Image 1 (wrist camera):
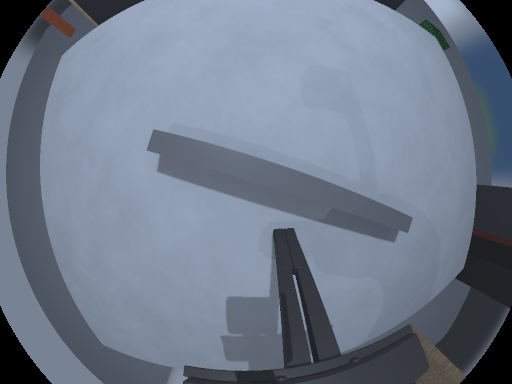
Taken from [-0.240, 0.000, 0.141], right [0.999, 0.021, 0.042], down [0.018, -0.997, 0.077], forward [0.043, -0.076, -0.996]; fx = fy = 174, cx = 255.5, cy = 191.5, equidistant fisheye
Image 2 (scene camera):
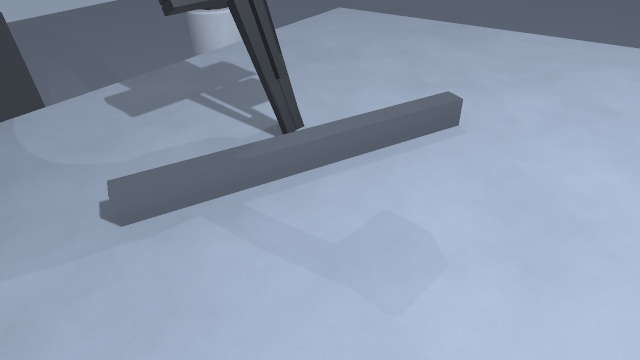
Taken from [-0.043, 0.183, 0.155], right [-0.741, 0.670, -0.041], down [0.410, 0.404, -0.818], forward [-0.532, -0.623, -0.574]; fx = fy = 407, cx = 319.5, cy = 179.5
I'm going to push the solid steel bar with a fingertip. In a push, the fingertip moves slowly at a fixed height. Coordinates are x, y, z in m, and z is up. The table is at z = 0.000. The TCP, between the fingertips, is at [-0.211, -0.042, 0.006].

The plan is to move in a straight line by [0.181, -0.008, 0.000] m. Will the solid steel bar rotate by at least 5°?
No

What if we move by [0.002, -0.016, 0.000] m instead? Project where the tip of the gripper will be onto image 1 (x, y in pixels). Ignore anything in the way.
[284, 250]

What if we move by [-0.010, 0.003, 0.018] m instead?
[274, 236]

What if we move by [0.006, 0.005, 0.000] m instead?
[291, 226]

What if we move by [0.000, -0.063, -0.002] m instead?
[278, 292]
